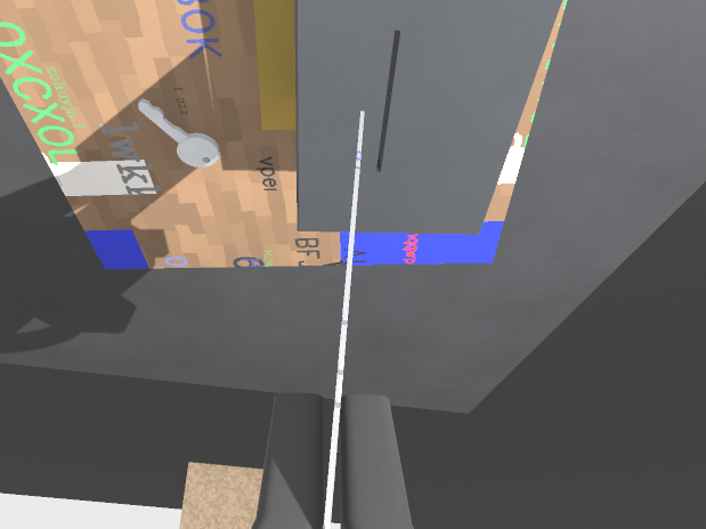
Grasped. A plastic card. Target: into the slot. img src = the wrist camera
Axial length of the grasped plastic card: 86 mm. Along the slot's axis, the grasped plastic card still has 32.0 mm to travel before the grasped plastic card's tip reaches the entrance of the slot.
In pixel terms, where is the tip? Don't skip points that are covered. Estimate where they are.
(356, 188)
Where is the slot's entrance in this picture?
(387, 109)
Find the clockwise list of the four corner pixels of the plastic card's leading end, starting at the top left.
(360, 115), (364, 115), (353, 246), (350, 245)
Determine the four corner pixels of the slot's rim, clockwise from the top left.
(394, 33), (400, 33), (381, 170), (376, 170)
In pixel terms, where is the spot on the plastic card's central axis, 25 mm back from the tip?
(349, 267)
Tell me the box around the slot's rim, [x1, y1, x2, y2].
[376, 33, 400, 170]
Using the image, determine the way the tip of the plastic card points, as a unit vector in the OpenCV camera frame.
[0.14, -0.74, 0.66]
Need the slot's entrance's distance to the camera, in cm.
18.4 cm
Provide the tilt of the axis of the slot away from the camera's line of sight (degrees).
41
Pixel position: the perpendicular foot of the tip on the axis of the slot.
(395, 189)
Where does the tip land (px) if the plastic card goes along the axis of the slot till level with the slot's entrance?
(352, 108)
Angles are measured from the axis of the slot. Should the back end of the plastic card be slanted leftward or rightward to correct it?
It should be slanted rightward.
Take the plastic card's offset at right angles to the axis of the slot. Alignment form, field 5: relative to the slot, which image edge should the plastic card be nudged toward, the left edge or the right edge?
Right edge
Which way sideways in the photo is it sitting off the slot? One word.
left
